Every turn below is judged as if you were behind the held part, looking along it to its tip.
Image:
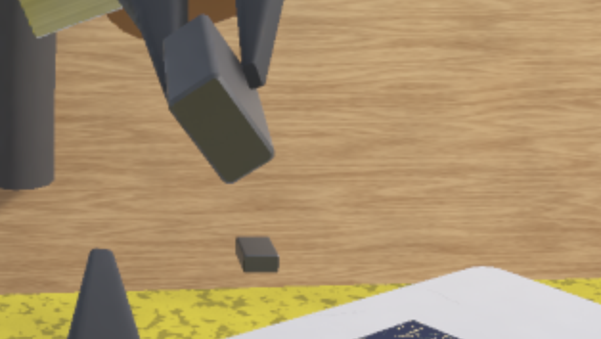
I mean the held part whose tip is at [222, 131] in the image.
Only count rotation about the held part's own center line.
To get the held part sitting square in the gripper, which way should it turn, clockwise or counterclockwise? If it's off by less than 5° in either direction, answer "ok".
Counterclockwise

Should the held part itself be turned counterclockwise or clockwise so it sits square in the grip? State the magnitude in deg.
Counterclockwise, 14°
